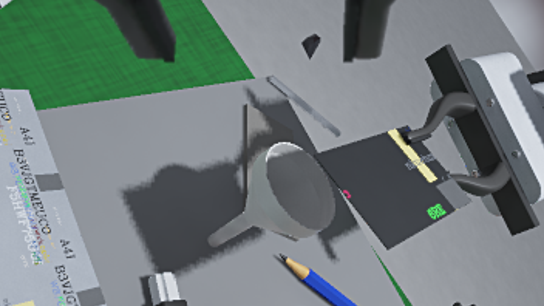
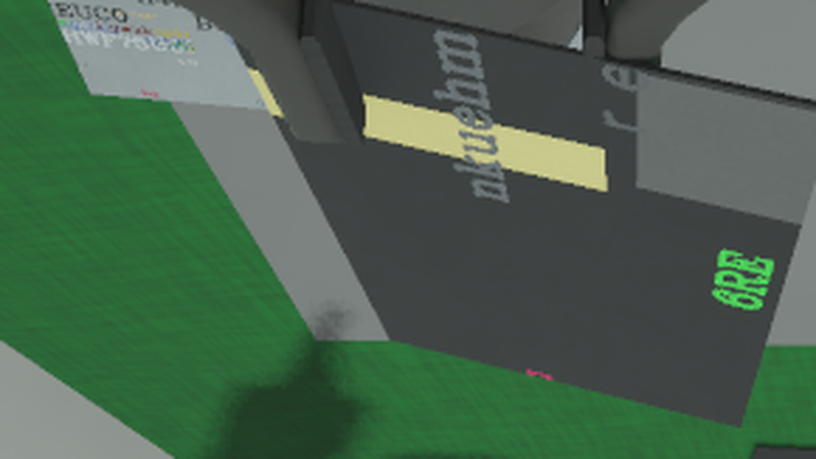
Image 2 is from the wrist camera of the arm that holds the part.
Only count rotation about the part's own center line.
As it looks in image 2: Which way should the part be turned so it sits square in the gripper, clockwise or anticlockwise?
anticlockwise
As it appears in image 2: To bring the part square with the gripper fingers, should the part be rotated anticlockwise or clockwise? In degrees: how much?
15.4 deg anticlockwise
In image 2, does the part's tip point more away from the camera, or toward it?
away
